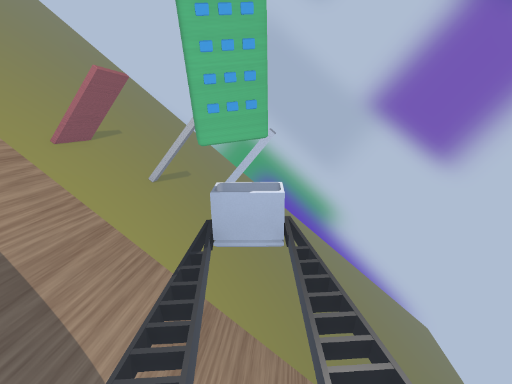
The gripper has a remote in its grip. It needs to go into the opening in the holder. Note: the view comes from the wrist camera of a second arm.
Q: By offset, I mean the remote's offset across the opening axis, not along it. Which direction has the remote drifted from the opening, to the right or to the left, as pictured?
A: It has drifted to the left.
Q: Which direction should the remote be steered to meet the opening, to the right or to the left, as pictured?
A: It should be steered to the right.
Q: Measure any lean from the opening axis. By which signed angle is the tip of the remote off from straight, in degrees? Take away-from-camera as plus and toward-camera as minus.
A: +14°
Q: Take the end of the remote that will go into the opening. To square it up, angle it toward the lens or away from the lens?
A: Toward the lens
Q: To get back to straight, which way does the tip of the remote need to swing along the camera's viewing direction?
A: Toward the camera
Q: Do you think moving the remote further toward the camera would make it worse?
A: Yes
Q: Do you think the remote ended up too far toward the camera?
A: Yes
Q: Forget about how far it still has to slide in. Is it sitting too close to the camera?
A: Yes
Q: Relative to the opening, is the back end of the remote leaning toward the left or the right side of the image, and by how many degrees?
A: Toward the left side, 2 degrees
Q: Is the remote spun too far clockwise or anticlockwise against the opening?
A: anticlockwise
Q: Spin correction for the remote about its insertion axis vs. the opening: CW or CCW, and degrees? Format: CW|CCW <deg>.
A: CW 17
